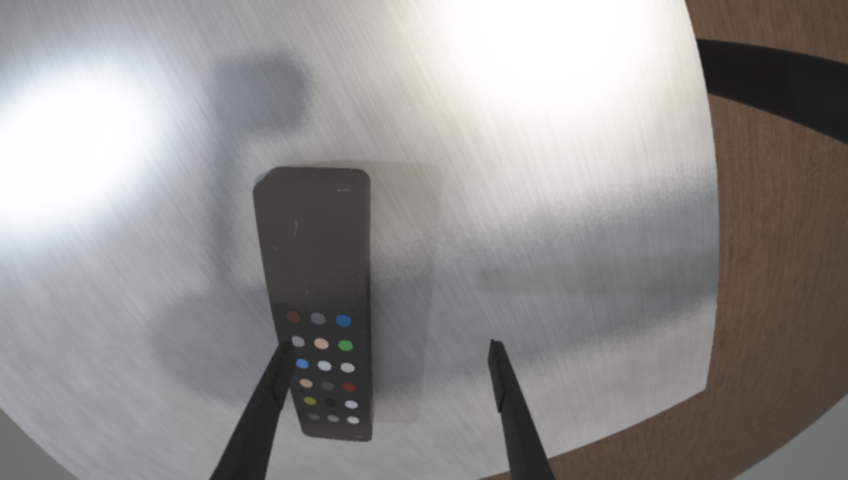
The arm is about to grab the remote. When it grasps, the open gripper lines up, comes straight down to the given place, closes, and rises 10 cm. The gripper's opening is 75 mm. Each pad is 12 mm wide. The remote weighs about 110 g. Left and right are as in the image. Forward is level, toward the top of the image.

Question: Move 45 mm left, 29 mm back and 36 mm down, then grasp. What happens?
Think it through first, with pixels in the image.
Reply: Open fingertips: (243, 336) and (381, 342)
Their height above the table: 11 mm
Way in: clear.
The fingers overlap it by 7 mm from their tips.
Width at the pads: 45 mm
Once gripped, the pads press on it head-on.
Weight: about 110 g
Center of mass: (325, 336), 1 mm horizontally from the middle of where it's gripped
The pads can hold that.
Answer: It's held firmly, and lifts cleanly.

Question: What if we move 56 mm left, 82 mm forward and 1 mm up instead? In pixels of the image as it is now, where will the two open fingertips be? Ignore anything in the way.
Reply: (111, 156) and (308, 134)

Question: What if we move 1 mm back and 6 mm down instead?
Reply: (299, 340) and (486, 341)
